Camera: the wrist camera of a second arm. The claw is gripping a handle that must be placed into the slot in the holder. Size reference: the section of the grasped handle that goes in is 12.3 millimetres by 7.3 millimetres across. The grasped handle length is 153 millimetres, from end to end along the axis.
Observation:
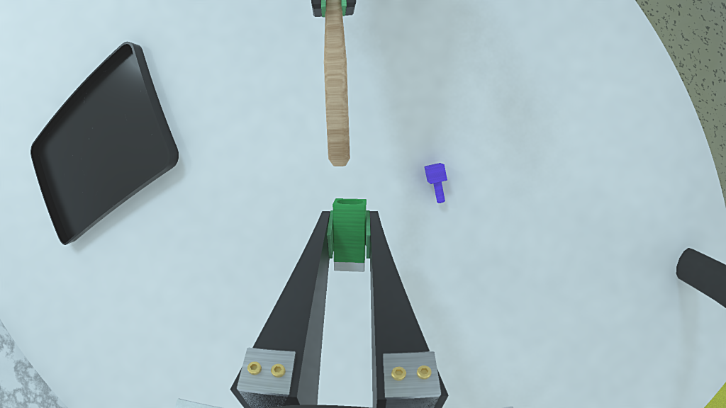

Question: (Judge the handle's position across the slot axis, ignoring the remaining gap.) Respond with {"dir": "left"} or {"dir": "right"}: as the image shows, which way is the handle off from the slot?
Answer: {"dir": "left"}
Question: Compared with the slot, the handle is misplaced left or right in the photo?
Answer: Left
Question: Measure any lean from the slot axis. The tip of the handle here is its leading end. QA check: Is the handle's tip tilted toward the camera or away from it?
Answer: The tip is tilted 5° away from the camera.
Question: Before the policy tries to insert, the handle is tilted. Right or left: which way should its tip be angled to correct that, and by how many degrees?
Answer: Left, 3 degrees
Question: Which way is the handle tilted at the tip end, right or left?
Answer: Right
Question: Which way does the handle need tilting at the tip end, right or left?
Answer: Left
